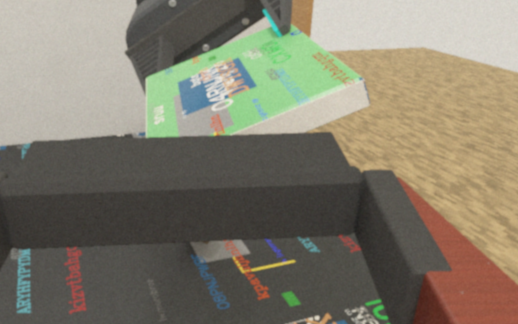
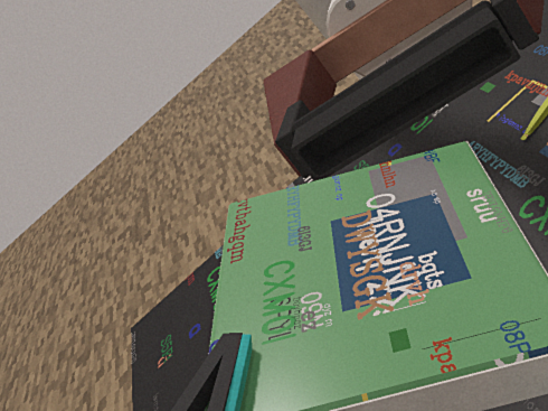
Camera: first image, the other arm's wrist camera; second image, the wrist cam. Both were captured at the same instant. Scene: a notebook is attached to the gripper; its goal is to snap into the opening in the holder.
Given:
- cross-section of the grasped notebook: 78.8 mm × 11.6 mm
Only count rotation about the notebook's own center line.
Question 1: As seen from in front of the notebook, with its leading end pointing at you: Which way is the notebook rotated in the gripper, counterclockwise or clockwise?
Clockwise
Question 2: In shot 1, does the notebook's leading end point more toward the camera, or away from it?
Toward
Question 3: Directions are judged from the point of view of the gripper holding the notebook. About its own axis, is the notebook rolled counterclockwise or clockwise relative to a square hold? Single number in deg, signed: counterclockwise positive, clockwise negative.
14
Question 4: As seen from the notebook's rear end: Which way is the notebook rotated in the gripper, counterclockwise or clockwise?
Counterclockwise
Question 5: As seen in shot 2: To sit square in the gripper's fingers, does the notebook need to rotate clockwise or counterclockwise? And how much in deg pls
Clockwise, 14°
